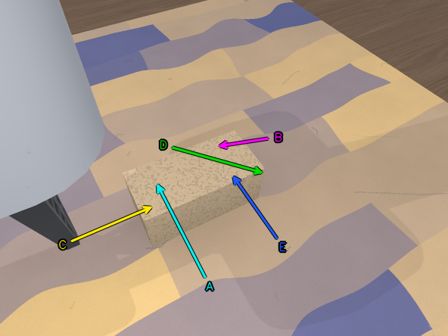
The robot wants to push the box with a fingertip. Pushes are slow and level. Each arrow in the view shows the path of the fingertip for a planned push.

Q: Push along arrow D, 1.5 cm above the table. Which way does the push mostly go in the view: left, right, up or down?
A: right

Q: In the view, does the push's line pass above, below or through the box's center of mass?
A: Above it

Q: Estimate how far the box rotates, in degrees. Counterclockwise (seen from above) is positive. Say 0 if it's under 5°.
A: -34
